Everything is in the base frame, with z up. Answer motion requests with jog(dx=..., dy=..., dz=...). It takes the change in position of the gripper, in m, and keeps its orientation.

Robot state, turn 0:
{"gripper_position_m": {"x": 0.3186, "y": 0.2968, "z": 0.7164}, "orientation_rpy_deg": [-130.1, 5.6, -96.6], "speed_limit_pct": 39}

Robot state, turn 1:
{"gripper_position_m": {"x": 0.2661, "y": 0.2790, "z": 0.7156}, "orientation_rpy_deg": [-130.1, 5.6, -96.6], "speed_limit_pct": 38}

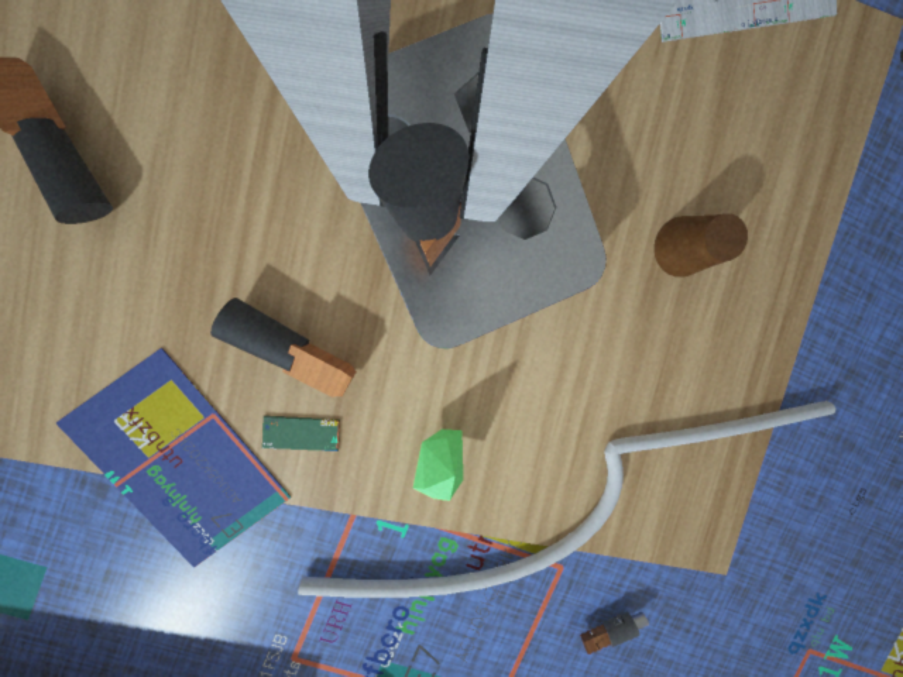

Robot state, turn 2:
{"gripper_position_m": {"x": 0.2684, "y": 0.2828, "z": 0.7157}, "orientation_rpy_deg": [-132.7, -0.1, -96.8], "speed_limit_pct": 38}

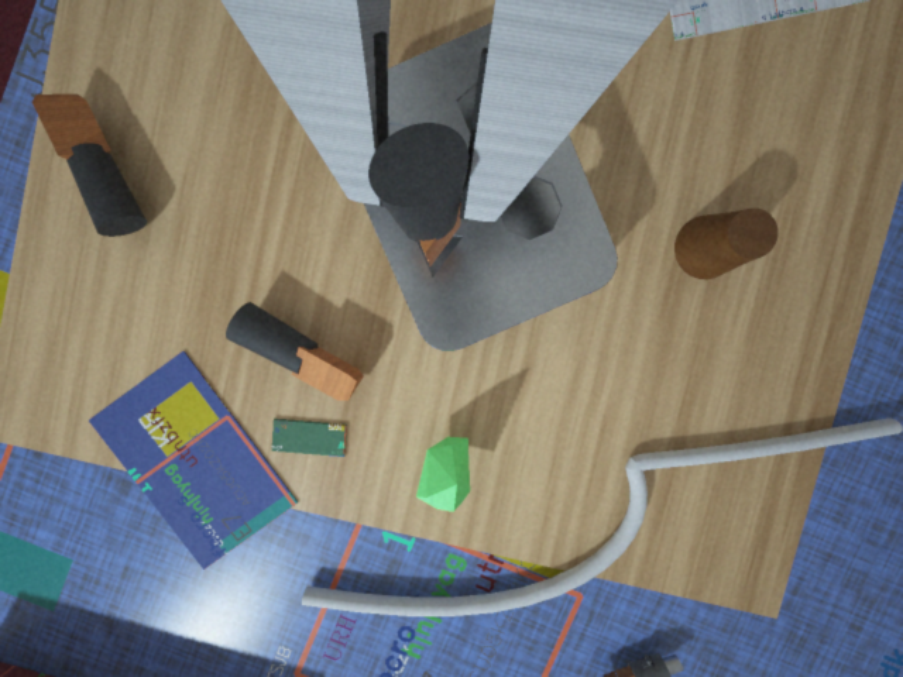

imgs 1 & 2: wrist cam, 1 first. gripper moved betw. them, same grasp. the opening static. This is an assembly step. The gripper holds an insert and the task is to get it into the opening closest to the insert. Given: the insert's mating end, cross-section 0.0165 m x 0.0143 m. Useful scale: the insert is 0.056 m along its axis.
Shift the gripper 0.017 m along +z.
jog(dx=0.0000, dy=0.0000, dz=0.0170)
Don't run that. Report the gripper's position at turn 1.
{"x": 0.2661, "y": 0.2790, "z": 0.7156}
